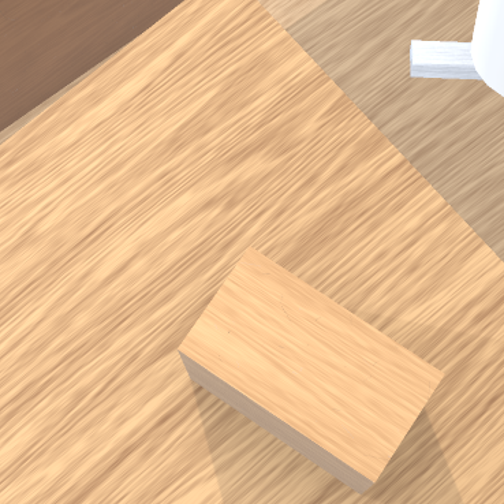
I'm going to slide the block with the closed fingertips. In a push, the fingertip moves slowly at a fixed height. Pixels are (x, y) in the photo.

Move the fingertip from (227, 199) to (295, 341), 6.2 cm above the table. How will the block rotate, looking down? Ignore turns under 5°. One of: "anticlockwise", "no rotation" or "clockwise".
no rotation
